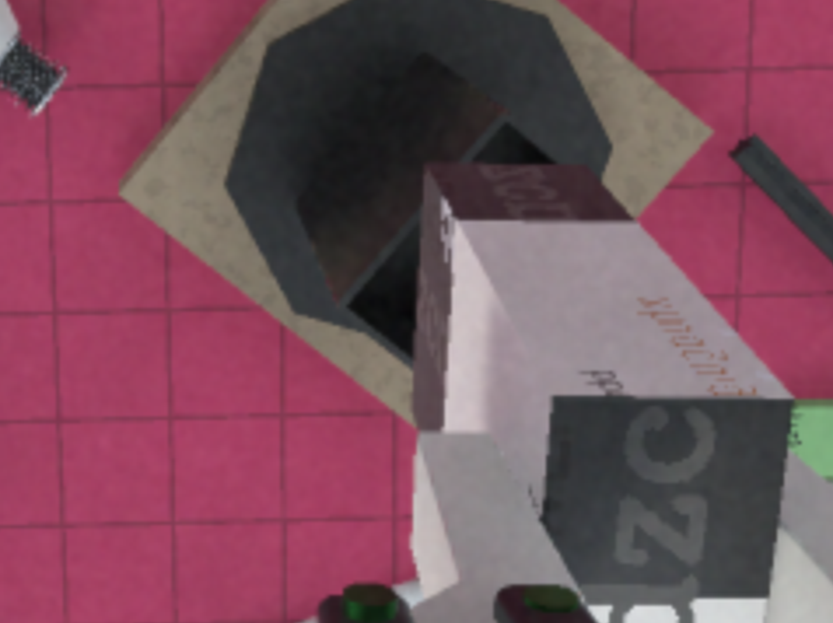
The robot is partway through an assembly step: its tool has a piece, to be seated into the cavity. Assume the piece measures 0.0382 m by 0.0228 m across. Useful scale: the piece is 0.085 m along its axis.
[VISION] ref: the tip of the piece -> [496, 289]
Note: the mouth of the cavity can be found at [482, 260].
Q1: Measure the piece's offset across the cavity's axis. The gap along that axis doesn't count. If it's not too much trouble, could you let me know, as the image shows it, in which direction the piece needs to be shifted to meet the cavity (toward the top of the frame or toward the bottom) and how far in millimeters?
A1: Toward the bottom of the frame, 5 mm
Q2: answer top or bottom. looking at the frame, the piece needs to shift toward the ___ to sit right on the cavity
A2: bottom
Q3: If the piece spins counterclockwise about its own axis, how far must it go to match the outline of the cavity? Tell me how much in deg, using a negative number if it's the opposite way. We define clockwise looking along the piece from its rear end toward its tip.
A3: -38.5
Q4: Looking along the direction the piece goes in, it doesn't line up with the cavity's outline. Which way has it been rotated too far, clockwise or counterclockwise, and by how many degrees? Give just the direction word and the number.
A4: counterclockwise 38.5
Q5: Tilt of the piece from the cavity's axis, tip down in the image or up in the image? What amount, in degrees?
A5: up, 4.6°
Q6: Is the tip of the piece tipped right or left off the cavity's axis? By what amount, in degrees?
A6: right, 1.0°
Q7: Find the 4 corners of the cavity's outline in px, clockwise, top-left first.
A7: [505, 120], [620, 214], [458, 396], [345, 306]
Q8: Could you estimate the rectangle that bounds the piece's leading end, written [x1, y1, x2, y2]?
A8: [414, 165, 581, 408]
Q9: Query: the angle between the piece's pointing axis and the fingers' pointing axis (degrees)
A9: 4.4°
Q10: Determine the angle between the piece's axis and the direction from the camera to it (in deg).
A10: 22.3°
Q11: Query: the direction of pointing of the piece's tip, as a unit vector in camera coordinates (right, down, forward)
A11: [0.03, -0.29, 0.96]
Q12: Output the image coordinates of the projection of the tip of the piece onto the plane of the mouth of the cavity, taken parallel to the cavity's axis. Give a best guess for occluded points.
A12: [451, 232]
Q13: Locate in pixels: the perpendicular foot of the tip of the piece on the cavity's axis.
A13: [531, 321]
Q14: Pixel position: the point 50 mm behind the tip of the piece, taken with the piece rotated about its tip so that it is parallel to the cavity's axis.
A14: [584, 400]
